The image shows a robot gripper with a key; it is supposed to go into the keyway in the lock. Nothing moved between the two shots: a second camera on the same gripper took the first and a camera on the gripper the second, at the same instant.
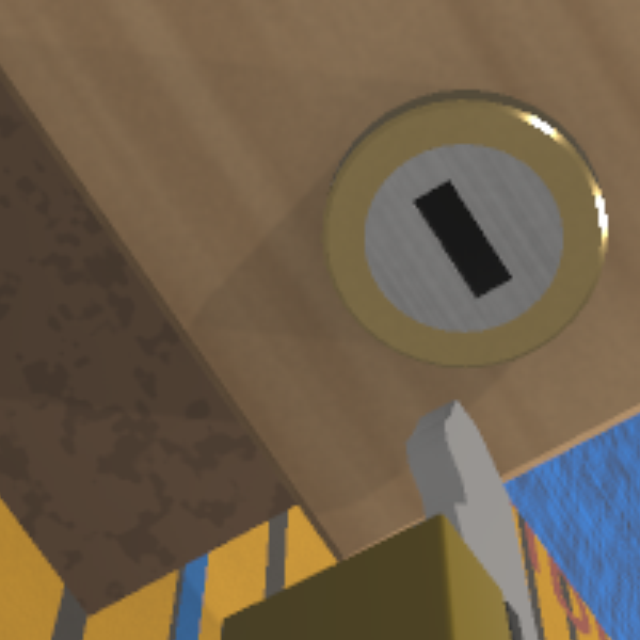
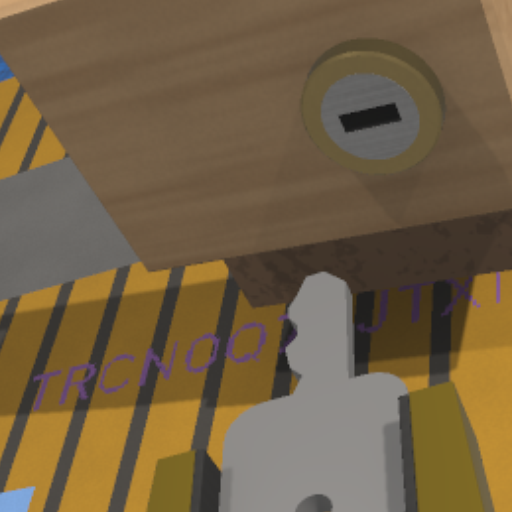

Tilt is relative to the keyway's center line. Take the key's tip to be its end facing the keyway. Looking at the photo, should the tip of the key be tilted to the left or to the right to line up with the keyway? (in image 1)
To the right.
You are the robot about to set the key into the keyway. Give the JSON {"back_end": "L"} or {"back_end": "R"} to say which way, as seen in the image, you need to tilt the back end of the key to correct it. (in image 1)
{"back_end": "L"}
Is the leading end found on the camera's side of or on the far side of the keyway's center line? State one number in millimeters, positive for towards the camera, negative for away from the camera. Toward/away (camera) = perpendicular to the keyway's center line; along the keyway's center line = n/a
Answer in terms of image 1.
0.1
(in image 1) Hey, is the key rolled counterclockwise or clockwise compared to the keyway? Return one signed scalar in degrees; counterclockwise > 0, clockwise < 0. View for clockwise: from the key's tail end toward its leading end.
-1
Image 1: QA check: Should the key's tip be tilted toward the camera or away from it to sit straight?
The tip should be tilted 12° away from the camera.
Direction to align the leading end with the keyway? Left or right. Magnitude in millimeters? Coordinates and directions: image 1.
right, 0.3 mm
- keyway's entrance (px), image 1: [462, 239]
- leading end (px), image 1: [448, 423]
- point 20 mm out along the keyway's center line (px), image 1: [458, 347]
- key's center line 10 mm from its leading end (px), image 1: [469, 546]
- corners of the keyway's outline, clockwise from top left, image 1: [412, 201], [449, 179], [512, 278], [476, 299]
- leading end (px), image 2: [318, 280]
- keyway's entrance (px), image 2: [369, 118]
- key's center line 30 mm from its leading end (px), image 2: [319, 473]
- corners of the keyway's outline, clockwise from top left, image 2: [337, 115], [395, 102], [402, 120], [345, 133]
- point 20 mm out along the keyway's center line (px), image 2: [338, 217]
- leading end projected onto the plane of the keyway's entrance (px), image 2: [368, 119]
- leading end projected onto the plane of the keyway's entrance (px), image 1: [458, 238]
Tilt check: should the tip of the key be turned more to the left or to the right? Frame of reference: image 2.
right
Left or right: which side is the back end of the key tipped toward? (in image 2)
Right
